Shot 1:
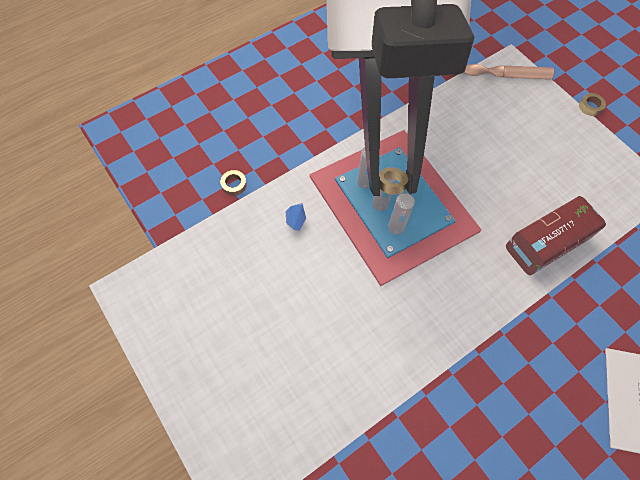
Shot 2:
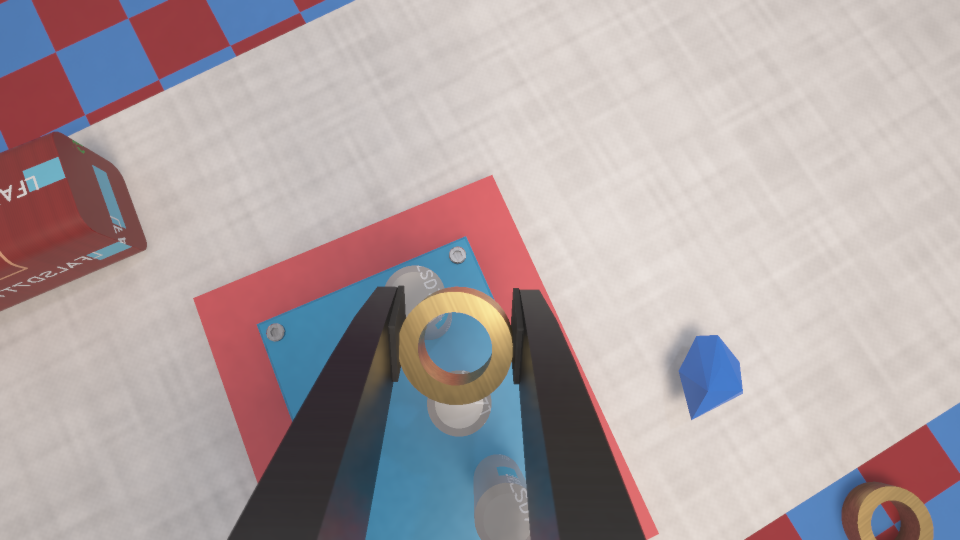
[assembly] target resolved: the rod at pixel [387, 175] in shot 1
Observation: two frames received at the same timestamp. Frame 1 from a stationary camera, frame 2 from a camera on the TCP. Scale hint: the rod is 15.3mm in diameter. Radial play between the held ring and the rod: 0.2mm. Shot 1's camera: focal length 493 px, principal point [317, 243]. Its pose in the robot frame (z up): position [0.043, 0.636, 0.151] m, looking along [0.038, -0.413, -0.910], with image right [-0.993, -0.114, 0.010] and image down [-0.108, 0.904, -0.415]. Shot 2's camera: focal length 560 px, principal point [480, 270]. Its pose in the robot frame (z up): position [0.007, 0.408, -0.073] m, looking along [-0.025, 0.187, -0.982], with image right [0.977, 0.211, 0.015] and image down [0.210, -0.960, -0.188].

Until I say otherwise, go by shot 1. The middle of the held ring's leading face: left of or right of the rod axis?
right
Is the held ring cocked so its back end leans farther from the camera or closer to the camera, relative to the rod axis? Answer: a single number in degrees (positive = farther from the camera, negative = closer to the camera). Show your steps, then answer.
If it were straight, the held ring would be seen about 32° from end-on
It's seen about 50° from end-on
Its back end leans 50 - 32 = 18° farther from the camera, so its leading end points closer to the camera
Answer: 18
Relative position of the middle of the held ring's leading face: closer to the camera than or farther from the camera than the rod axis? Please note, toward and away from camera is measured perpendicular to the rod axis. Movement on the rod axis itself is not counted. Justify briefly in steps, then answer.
Leading end at [391, 184], rod at [387, 175]
Gap along the axis ≈ 7.5 mm
Pushed straight on, it lands at [390, 189]
Its miss has a component of 13.3 px closer to the camera
Scale that way ≈ 1.0 px/mm
Offset = 13.3 / 1.0 = 13.3 mm
Answer: closer
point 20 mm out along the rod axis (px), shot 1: [391, 161]
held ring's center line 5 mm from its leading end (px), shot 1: [392, 180]
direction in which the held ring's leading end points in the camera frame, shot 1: [-0.07, 0.66, 0.75]
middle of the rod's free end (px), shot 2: [459, 403]
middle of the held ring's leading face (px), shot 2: [459, 340]
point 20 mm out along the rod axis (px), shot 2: [457, 408]
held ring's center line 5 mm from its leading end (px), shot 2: [456, 345]
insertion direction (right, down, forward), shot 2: [-0.02, 0.19, 0.98]
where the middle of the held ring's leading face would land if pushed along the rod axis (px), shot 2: [459, 342]
